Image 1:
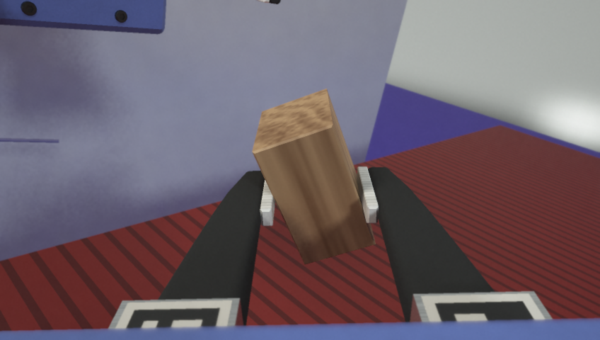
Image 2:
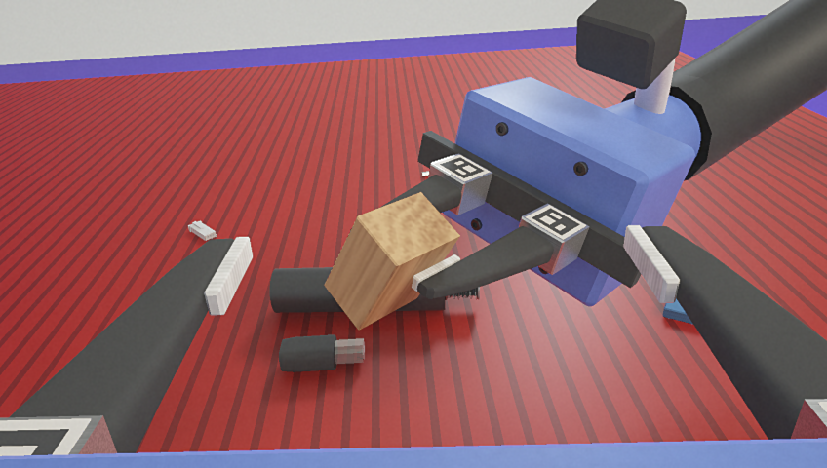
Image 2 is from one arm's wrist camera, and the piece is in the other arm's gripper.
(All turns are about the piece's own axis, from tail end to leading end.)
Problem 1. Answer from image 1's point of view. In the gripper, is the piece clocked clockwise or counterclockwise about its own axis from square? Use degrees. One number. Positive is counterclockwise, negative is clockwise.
18
